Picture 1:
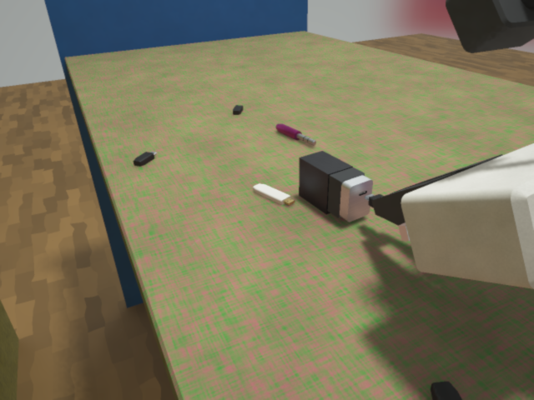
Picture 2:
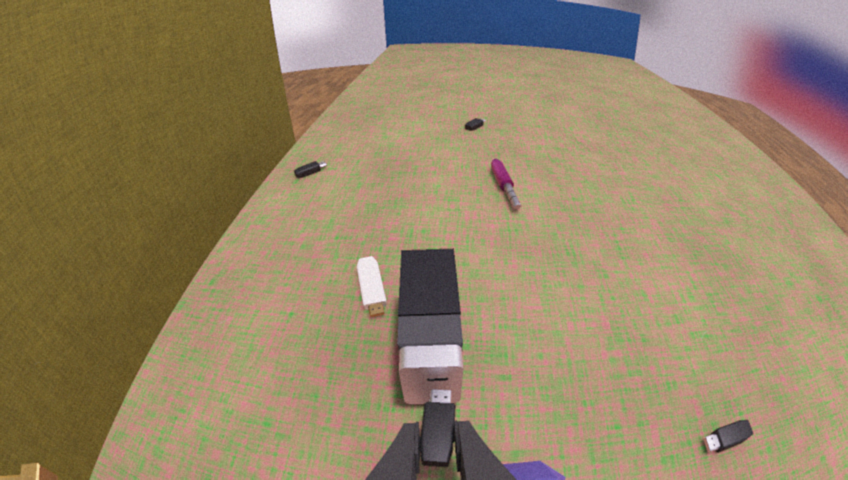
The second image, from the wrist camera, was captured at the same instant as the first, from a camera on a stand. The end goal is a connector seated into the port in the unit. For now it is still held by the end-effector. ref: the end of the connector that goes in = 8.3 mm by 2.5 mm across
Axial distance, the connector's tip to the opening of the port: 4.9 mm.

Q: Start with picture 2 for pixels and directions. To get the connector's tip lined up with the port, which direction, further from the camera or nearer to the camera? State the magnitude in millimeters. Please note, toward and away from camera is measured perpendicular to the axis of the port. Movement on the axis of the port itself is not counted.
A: 0.8 mm nearer
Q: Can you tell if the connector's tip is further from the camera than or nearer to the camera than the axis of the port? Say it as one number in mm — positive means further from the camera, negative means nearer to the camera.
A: 0.8
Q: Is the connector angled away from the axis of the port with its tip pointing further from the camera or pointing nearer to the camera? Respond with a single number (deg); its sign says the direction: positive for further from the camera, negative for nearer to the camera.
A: 5
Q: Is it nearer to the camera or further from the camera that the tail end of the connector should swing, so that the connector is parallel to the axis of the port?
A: Further
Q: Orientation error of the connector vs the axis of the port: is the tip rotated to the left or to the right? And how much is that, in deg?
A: 6 deg right
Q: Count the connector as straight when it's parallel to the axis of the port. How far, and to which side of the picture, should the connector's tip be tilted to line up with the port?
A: 6° to the left
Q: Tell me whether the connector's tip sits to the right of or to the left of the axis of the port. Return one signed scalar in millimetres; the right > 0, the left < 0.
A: 1.2
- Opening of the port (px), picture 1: (363, 193)
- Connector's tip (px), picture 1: (368, 196)
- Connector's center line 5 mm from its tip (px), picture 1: (372, 198)
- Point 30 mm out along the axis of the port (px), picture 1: (391, 209)
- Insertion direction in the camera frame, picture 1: [-0.52, -0.41, 0.75]
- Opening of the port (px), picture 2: (437, 379)
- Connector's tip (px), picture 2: (441, 391)
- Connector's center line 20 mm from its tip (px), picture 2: (437, 437)
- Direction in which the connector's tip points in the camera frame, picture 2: [0.09, -0.58, 0.81]
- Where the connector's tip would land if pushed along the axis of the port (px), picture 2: (440, 380)
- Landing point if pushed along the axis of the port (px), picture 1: (364, 193)
